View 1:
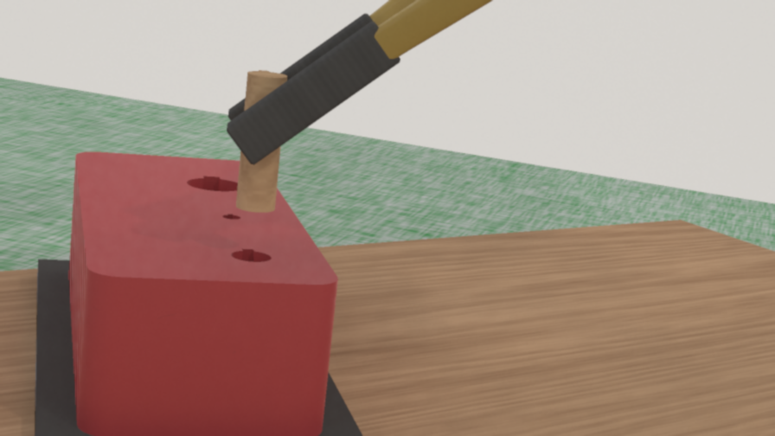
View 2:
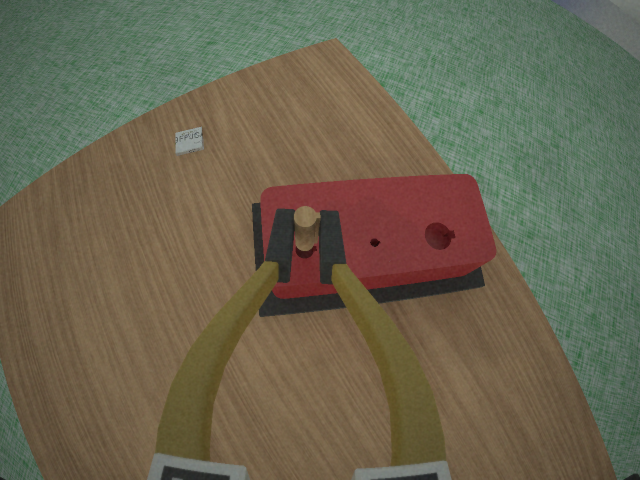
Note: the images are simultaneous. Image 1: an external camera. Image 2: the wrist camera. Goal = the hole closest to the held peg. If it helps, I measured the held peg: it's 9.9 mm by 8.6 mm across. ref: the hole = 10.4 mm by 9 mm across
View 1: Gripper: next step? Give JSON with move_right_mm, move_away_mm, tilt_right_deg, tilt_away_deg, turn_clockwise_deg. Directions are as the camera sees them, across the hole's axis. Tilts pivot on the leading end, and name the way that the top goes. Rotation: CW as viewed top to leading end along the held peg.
{"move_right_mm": 0.1, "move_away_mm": 0.0, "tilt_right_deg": 0, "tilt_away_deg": 0, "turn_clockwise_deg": 0}
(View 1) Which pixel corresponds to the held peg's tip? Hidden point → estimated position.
(255, 207)
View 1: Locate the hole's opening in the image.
(251, 256)
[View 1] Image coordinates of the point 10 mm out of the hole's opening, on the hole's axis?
(255, 212)
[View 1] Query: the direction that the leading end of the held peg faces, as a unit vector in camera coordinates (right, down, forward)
[-0.11, 0.97, 0.24]
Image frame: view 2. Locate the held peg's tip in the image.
(304, 242)
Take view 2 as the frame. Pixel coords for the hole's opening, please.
(304, 249)
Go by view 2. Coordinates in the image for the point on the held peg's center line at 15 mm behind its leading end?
(305, 230)
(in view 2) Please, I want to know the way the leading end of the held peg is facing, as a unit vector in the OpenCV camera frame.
[-0.05, 0.33, 0.94]
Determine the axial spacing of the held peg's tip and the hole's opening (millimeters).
11.1
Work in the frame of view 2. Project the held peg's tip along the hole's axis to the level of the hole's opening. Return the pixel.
(304, 249)
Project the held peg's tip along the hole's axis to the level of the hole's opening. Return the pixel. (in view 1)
(251, 256)
